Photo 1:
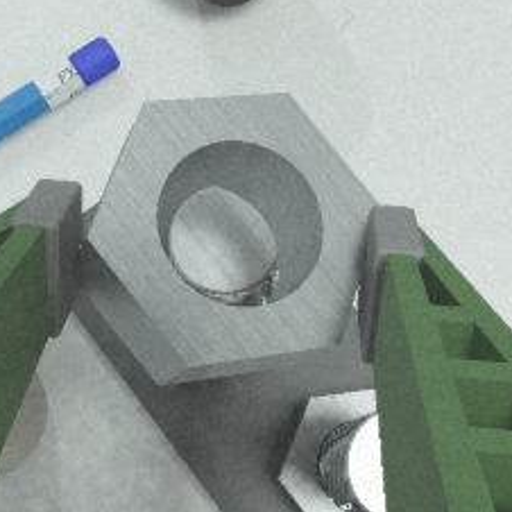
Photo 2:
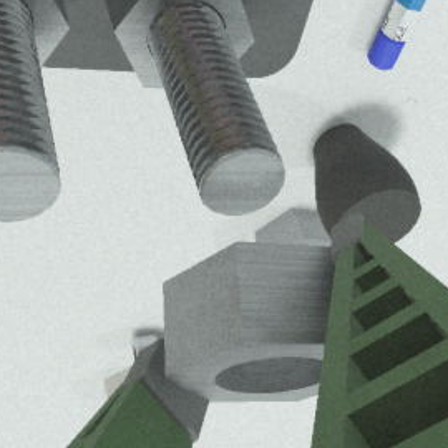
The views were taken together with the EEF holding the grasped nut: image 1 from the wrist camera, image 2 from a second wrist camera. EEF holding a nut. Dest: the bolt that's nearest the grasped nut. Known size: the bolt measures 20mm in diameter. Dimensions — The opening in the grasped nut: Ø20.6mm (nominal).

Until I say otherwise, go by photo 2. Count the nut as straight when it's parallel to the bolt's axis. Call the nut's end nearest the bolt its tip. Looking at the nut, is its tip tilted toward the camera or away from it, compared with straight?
toward
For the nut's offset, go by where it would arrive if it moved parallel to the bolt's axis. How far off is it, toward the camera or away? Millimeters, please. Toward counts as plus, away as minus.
+10 mm
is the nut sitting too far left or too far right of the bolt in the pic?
too far left
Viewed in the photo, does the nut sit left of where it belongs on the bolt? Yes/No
Yes
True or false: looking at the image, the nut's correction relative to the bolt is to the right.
True
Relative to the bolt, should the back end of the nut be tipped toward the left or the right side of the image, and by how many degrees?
Toward the right side, 13.8 degrees
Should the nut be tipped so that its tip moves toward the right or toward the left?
Its tip should move toward the left.
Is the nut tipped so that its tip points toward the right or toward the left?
Its tip points toward the right.
